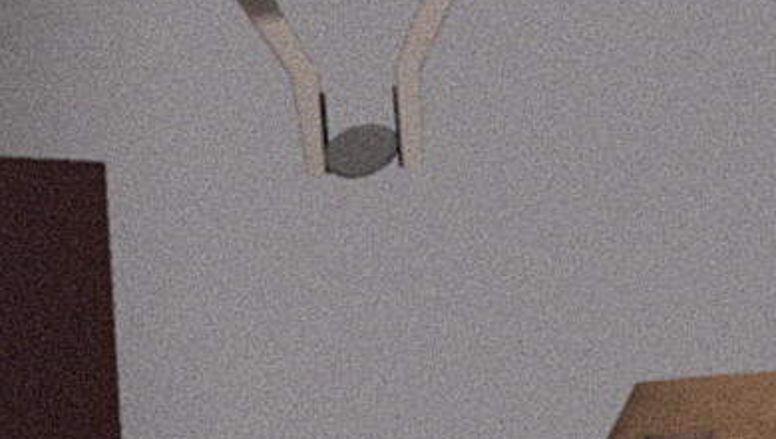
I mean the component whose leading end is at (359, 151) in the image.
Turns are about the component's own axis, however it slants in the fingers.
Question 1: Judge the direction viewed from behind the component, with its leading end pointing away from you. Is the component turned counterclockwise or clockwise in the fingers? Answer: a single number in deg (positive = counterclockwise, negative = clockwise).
-14
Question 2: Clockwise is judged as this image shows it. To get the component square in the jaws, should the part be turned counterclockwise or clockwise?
Clockwise
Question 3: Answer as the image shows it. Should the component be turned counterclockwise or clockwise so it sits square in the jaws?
Clockwise
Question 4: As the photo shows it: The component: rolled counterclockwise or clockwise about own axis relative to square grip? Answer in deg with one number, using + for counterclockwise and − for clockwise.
14
